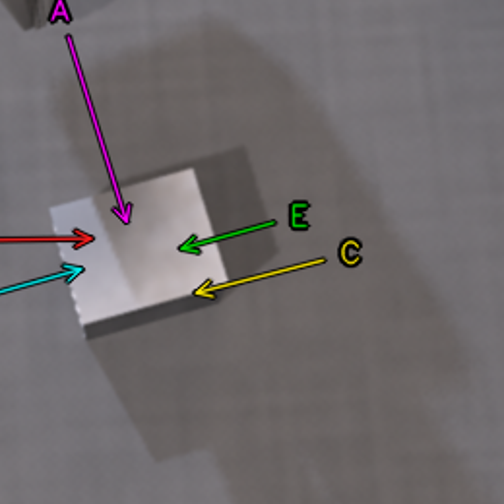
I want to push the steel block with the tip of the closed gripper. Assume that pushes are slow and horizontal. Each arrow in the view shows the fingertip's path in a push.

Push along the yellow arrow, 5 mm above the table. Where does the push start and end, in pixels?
From (323, 260) to (196, 292)

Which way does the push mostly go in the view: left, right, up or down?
left

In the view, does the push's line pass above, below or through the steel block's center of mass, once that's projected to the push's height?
Below it

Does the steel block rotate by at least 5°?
Yes
